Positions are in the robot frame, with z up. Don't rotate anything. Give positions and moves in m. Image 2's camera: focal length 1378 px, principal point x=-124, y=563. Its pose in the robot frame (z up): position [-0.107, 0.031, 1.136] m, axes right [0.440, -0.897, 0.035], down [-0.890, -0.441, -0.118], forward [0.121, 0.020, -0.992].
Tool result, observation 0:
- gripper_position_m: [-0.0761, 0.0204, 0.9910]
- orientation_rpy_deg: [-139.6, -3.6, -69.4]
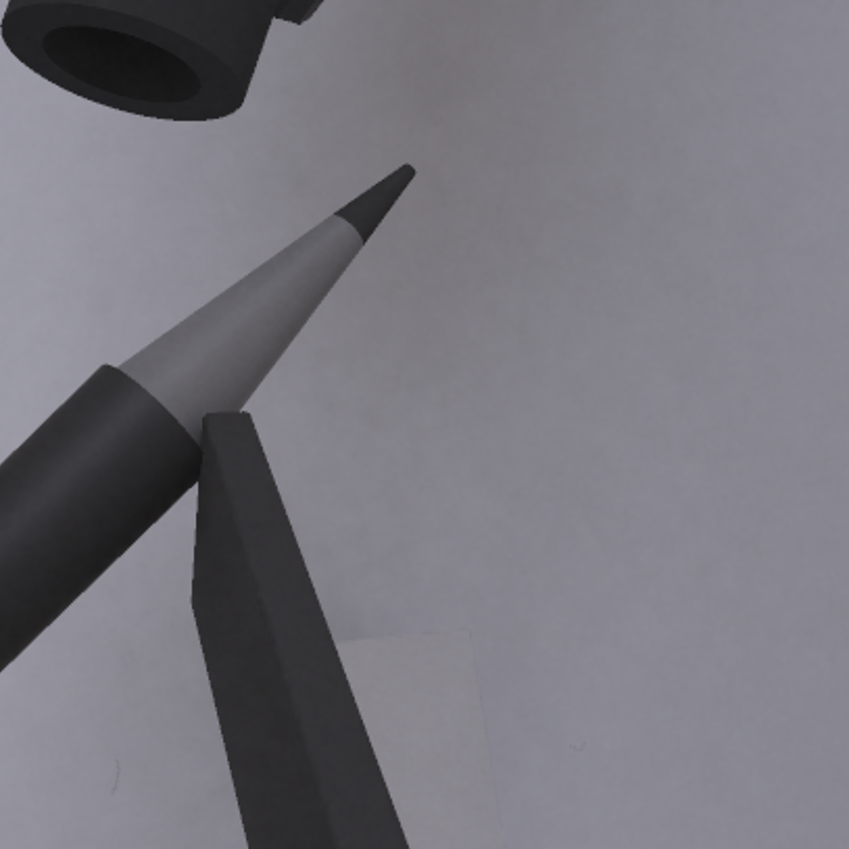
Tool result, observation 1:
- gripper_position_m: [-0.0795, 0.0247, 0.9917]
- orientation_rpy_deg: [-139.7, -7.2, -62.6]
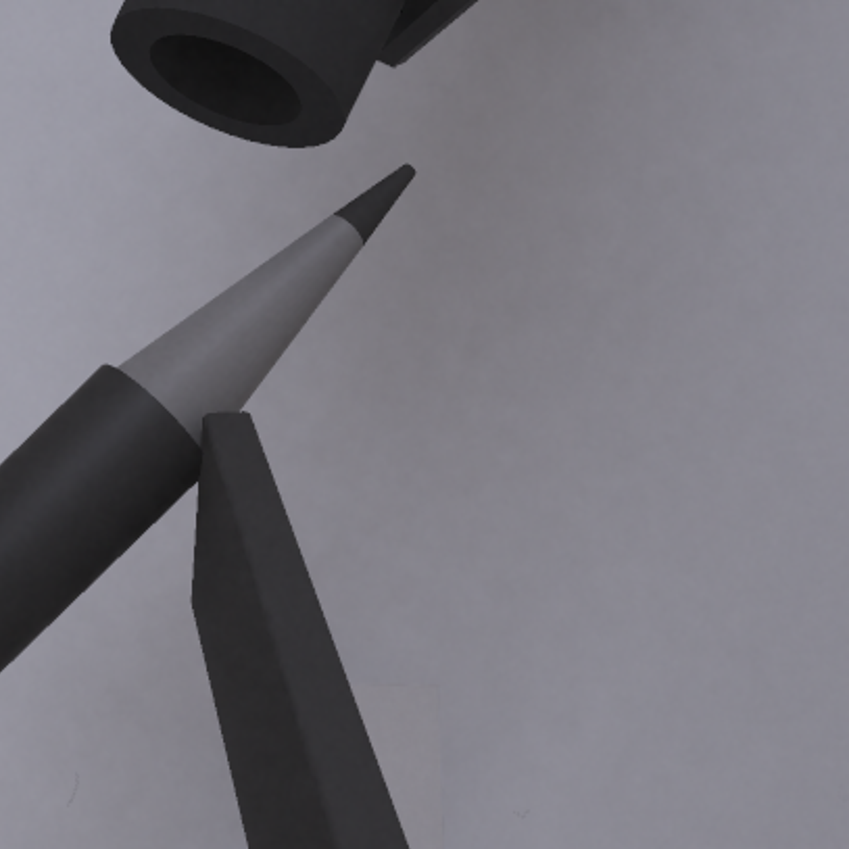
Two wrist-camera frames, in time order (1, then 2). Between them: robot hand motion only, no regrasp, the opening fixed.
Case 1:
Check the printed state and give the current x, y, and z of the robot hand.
[-0.0795, 0.0247, 0.9917]
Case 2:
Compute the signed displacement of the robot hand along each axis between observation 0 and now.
[-0.0034, 0.0043, 0.0007]
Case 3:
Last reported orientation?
[-139.7, -7.2, -62.6]
